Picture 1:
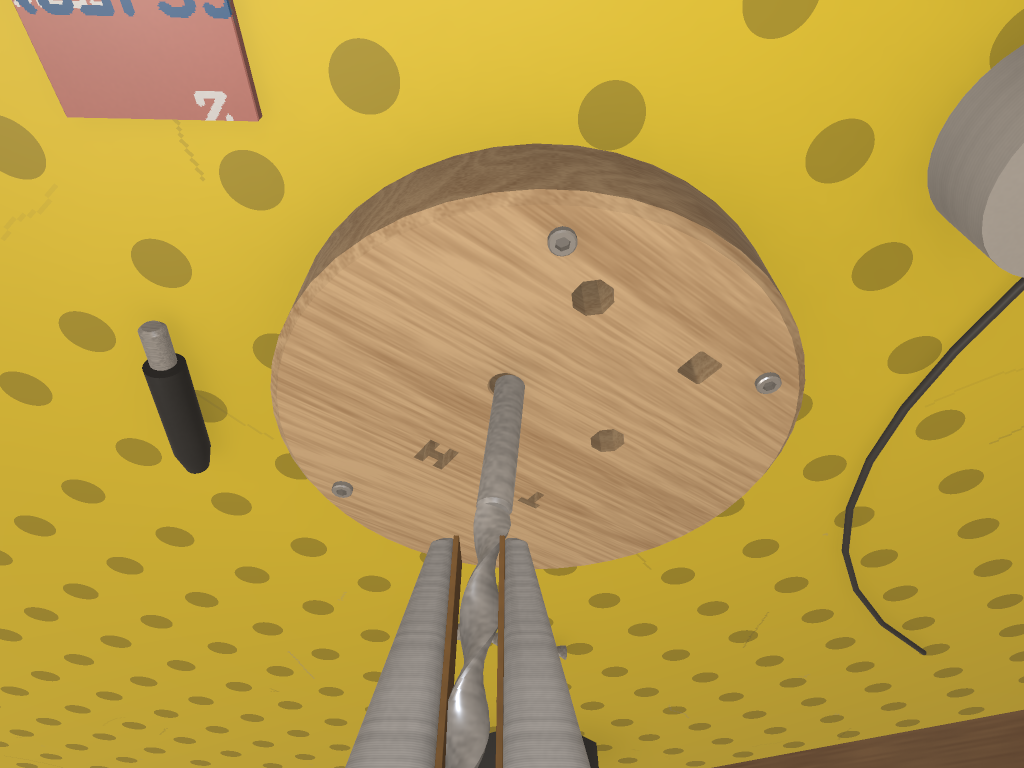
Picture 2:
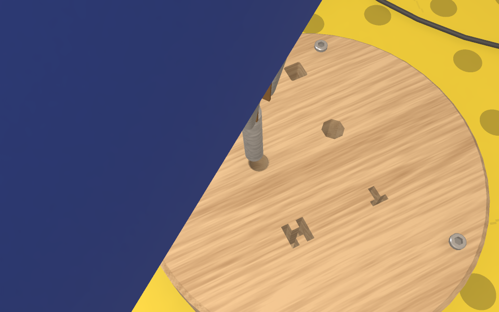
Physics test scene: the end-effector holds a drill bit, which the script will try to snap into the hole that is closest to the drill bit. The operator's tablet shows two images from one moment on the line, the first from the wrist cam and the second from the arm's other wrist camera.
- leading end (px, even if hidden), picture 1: (510, 383)
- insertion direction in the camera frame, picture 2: [0.01, 0.45, 0.89]
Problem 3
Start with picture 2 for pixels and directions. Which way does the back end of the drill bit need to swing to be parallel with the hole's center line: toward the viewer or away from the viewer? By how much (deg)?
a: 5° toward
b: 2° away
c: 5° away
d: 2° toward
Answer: c
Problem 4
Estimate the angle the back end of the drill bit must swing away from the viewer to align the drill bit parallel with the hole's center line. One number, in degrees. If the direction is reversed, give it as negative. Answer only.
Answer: 5
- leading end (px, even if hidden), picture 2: (254, 153)
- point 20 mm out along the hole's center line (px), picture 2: (259, 130)
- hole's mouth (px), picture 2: (258, 161)
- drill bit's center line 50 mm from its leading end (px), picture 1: (476, 645)
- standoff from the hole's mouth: 1.7 mm
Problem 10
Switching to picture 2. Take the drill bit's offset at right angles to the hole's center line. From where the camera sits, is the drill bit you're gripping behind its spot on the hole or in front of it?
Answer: Behind
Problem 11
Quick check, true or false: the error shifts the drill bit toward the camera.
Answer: False
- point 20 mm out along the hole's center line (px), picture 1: (504, 465)
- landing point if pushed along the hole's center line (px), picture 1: (510, 377)
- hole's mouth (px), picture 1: (505, 386)
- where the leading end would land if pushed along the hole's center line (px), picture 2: (254, 156)
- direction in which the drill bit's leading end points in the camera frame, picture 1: [0.09, -0.68, 0.72]
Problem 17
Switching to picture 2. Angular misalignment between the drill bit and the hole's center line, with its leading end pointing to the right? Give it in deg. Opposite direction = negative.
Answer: 2
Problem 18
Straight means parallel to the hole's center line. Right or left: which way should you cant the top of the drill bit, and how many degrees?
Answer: Right, 2 degrees
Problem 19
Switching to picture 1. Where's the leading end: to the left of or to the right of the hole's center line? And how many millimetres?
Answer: right, 1.0 mm
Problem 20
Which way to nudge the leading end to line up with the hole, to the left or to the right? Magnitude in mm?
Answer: left, 1.0 mm
